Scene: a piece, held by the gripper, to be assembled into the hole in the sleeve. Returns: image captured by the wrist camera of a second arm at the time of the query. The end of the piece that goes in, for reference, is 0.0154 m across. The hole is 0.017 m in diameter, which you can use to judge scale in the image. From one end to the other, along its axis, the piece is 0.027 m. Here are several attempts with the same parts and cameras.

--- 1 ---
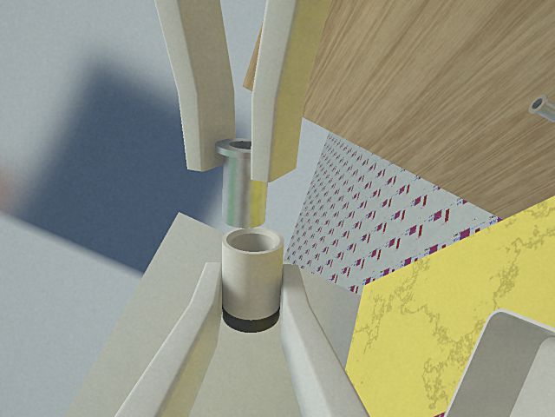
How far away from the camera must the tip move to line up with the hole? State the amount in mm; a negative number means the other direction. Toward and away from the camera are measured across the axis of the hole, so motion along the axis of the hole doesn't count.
3
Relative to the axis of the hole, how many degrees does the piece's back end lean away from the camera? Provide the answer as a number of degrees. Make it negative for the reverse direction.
-1
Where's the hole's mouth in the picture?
[253, 239]
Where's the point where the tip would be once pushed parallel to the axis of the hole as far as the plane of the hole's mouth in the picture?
[243, 242]

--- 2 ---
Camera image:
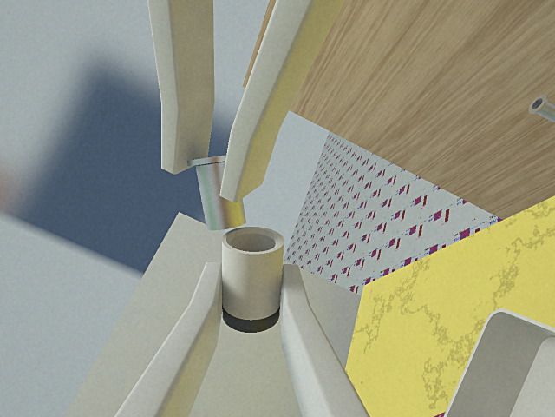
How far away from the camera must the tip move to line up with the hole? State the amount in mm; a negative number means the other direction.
-8
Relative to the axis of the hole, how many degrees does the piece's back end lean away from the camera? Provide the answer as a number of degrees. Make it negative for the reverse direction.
13
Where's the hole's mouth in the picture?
[253, 239]
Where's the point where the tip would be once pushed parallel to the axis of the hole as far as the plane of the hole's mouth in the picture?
[226, 230]
